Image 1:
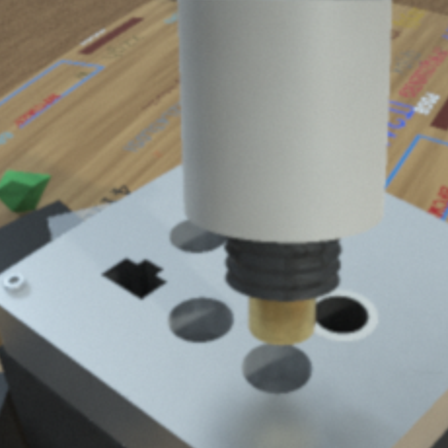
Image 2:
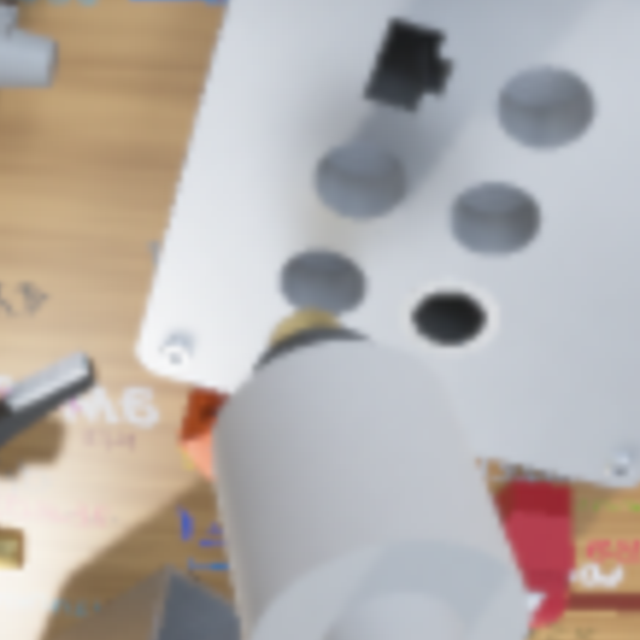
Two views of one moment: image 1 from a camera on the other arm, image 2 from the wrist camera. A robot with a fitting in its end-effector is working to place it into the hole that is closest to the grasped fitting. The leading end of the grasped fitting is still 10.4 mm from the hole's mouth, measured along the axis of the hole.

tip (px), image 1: (281, 330)
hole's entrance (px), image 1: (277, 367)
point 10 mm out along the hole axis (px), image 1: (278, 325)
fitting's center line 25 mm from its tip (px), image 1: (283, 182)
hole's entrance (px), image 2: (322, 284)
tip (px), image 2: (307, 341)
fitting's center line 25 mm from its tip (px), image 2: (341, 464)
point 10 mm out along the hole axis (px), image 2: (315, 333)
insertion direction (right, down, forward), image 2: [0.04, -0.63, 0.77]
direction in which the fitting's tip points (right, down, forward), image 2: [-0.22, -0.52, 0.82]
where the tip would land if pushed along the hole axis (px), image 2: (314, 289)
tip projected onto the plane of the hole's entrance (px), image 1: (279, 373)
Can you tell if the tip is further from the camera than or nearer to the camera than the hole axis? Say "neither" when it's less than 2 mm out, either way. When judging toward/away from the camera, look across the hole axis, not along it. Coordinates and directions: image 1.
neither
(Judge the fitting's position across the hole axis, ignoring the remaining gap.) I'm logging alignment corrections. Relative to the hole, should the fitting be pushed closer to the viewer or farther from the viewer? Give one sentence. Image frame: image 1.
It should be pushed farther from the viewer.
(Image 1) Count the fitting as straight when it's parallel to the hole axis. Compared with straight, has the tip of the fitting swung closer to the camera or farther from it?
closer
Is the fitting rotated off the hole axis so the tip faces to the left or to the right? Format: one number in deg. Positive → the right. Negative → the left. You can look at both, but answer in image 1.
1
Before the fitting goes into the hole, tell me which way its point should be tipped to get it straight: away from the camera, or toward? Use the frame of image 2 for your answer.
Toward
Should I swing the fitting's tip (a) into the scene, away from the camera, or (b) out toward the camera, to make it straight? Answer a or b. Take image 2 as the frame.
b
